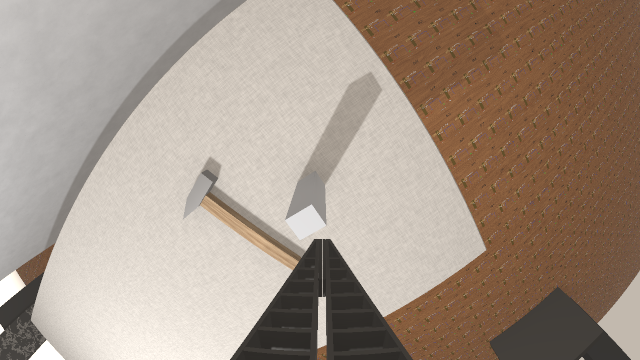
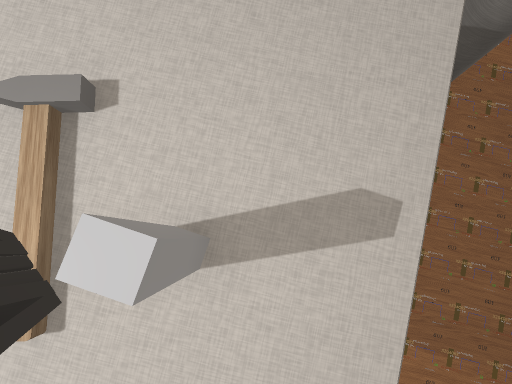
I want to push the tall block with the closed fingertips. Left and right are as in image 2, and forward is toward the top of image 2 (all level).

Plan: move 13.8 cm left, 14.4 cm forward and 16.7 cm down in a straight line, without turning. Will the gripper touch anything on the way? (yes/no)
no
